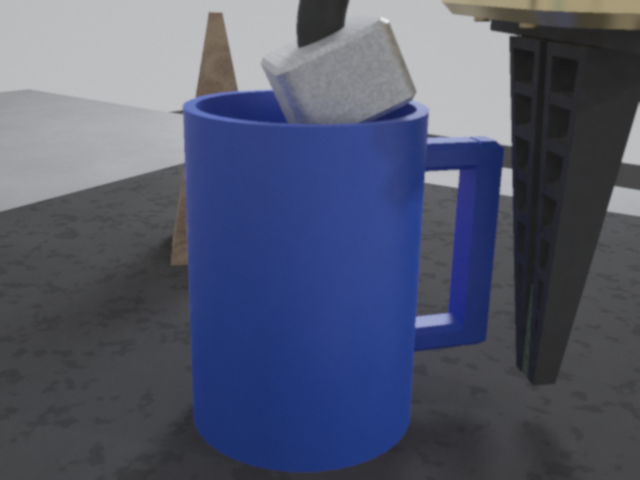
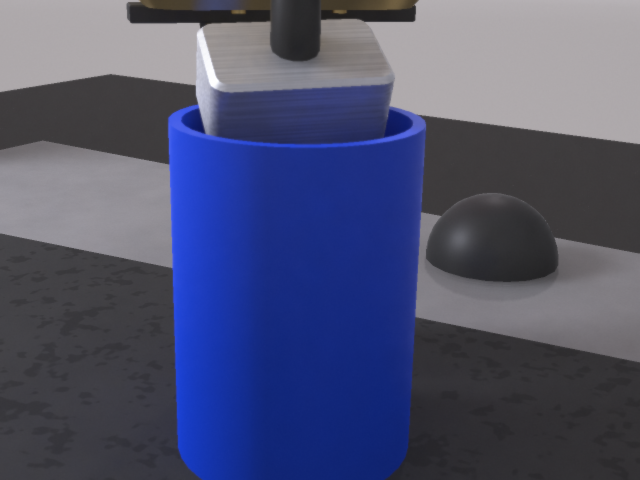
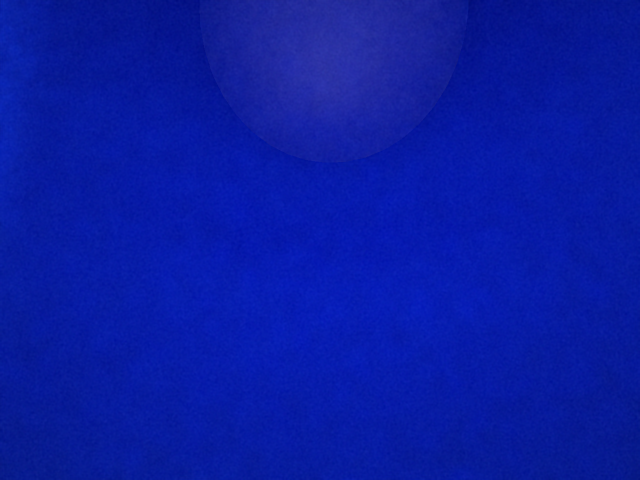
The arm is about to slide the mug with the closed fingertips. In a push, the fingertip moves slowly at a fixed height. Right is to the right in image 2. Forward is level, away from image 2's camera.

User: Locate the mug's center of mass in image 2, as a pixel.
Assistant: [287, 297]
